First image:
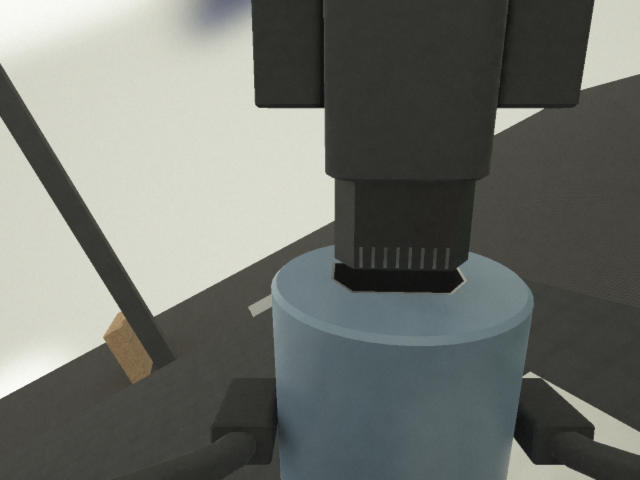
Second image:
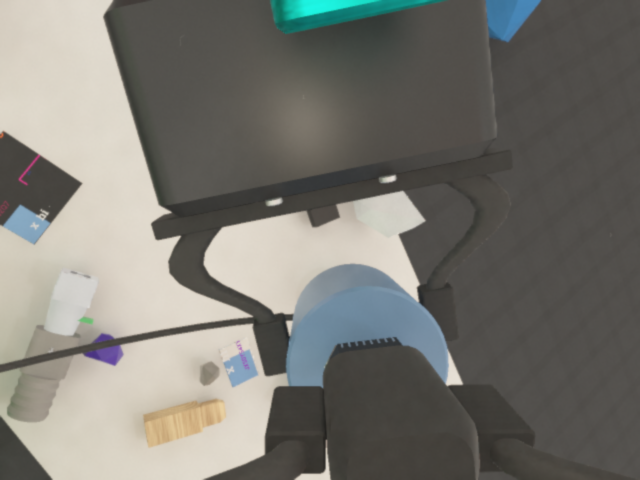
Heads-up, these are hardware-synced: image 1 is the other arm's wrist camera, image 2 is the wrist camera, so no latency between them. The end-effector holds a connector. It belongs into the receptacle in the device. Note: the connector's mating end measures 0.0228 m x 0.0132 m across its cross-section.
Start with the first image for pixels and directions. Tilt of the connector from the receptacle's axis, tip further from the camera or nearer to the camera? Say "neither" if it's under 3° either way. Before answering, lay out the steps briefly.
If it were straight, the connector would be seen about 71° from end-on
It's seen about 71° from end-on
Its rear end leans 71 - 71 = 0°
Final answer: neither
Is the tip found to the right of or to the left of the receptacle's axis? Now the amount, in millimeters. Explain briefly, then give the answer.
Tip at (399,257), receptacle at (397,277)
Gap along the axis ≈ 4.8 mm
Pushed straight in, it lands at (398,282)
Its miss has a component of 1.3 px to the right
Scale that way ≈ 5.59 px/mm
Offset = 1.3 / 5.59 = 0.2 mm
Final answer: right, 0.2 mm
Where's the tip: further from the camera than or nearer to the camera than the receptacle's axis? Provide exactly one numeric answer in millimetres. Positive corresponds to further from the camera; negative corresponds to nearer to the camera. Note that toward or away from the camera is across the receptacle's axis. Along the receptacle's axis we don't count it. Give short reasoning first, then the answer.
The first image: tip at (399,257), receptacle at (397,277)
The second image: tip at (369,363), receptacle at (367,366)
Let g be the gap along the axis, d the offset away from the first image's camera, and s the offset to the right in the first image
s ≈ 0.2 mm
In the first image it looks 3.5 mm out along the axis: 0.93 g + 0.37 d = 3.5
In the second image it looks -0.7 mm out along the axis: 0.36 g + 0.89 d - 0.29 s = -0.7
Solving: g = 4.8 mm, d = -2.7 mm
Final answer: -2.7
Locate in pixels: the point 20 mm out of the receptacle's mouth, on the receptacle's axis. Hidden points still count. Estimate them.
(402,168)
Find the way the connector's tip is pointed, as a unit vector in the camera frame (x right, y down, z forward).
[0.01, 0.95, 0.33]
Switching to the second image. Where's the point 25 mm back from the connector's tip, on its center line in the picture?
(383,402)
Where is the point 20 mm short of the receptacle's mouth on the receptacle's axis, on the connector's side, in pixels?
(378,395)
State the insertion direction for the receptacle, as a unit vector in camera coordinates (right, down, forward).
[-0.02, -0.10, 0.99]
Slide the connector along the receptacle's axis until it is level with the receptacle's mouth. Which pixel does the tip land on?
(366,357)
